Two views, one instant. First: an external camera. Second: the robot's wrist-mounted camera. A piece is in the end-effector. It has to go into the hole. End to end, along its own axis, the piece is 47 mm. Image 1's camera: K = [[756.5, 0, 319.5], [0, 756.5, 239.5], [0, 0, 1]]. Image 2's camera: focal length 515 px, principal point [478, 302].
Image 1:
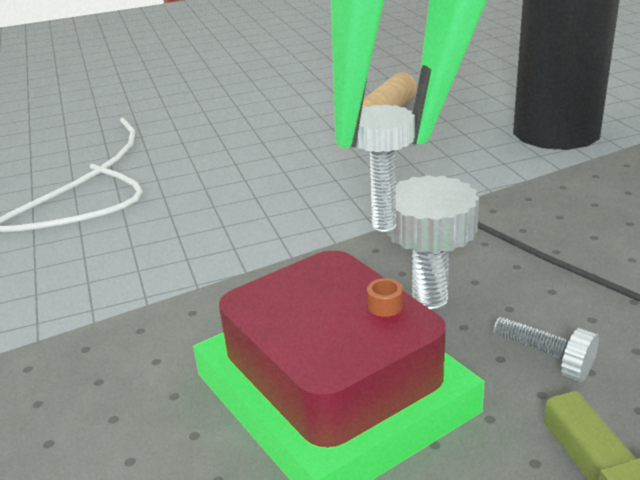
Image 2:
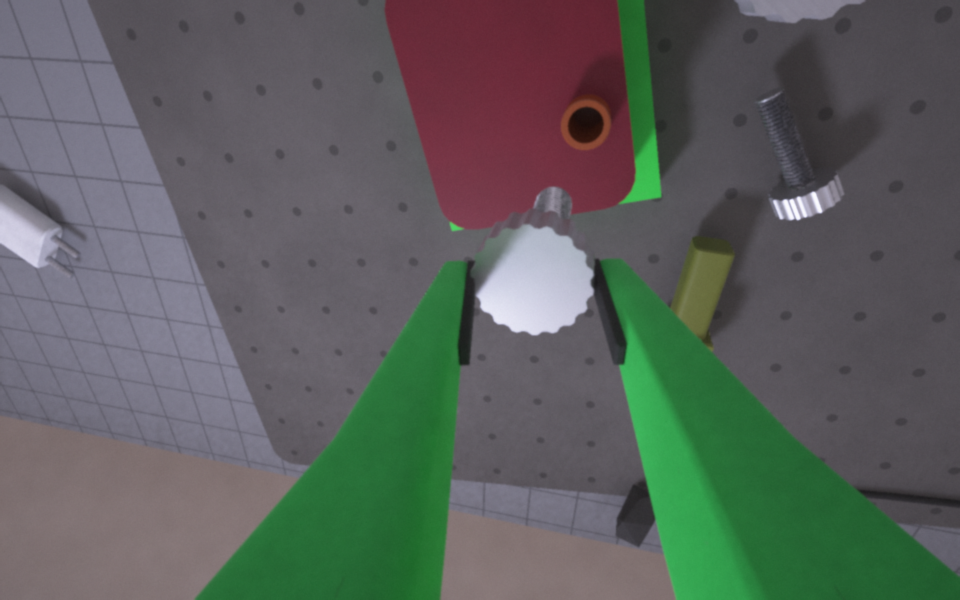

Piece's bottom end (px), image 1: [384, 225]
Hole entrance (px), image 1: [384, 287]
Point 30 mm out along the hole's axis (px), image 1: [383, 230]
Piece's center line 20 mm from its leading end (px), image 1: [383, 181]
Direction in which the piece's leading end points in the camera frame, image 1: [0.06, 0.85, 0.52]
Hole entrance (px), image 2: [585, 125]
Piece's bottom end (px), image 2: [553, 203]
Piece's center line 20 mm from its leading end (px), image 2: [545, 231]
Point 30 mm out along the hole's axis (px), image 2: [580, 147]
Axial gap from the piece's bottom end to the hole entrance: 40.3 mm
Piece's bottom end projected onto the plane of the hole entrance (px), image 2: [565, 164]
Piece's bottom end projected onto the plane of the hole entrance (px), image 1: [386, 306]
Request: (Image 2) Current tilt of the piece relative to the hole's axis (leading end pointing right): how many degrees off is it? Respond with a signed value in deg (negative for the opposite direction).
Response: 0
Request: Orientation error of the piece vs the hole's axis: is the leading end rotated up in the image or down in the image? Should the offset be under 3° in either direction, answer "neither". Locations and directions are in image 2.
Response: neither
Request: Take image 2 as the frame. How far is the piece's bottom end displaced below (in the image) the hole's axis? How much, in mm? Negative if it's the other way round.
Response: 12.9
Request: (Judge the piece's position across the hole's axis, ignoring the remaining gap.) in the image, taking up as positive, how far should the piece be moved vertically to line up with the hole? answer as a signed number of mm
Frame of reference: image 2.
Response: +12.9 mm
